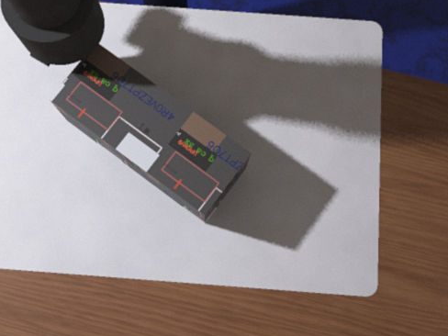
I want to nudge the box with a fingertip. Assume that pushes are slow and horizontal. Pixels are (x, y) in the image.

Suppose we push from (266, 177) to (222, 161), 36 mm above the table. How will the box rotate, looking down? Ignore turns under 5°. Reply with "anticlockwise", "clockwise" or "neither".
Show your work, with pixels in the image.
In the image, it goes mostly left.
The center of mass is at (152, 135).
The push's line passes through the center of mass.
Pushing left, through the center of mass, slides it with almost no turn.
Answer: neither
